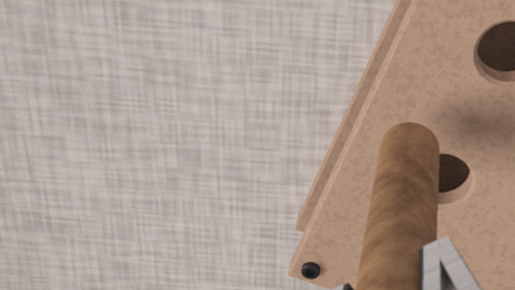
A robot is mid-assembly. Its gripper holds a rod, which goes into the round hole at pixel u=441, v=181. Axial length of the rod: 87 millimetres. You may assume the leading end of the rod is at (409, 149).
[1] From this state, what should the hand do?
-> Tilt the rod's tail end 2.6 degrees right and 7.4 degrees farther from the camera, pivoting on its tip. Shift the rod 8.0 mm right and 21.2 mm farther from the camera. Then push it straight in.
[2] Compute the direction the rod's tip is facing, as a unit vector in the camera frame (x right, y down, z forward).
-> [0.06, -0.40, 0.91]
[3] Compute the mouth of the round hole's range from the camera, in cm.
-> 24.6 cm
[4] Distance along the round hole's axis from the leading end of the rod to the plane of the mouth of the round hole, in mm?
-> 15.6 mm
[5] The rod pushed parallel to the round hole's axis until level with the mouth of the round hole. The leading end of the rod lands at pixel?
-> (409, 118)
